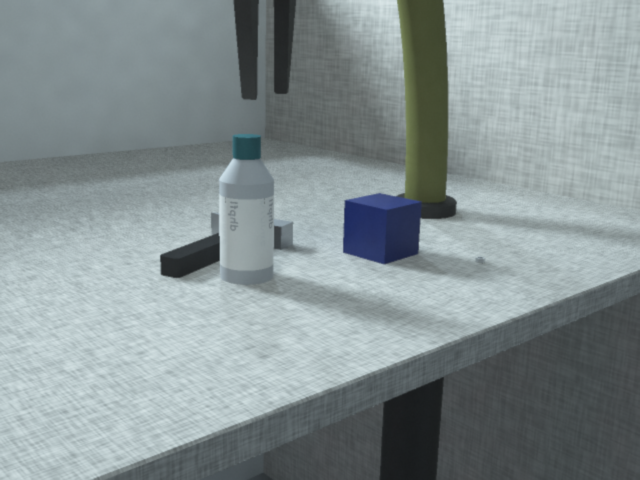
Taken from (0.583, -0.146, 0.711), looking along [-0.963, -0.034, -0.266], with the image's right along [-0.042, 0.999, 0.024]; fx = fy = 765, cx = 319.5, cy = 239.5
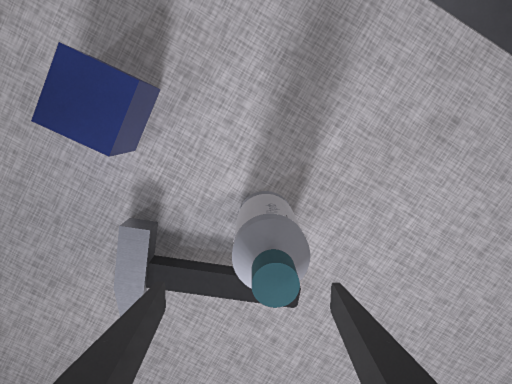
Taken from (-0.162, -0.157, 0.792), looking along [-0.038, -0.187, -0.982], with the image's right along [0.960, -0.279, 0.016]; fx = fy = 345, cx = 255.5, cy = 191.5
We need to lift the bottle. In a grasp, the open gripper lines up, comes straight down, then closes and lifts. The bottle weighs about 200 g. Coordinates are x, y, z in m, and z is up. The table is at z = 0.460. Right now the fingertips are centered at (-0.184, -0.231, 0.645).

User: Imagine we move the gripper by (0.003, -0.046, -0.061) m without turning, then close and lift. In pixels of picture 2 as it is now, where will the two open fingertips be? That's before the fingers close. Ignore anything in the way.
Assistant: (214, 310) and (330, 311)

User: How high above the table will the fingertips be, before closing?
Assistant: 0.124 m

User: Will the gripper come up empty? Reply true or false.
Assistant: true

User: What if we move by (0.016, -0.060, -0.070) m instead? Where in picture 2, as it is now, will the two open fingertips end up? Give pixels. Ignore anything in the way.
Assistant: (240, 316) and (350, 317)

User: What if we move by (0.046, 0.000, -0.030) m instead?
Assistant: (260, 245) and (400, 246)
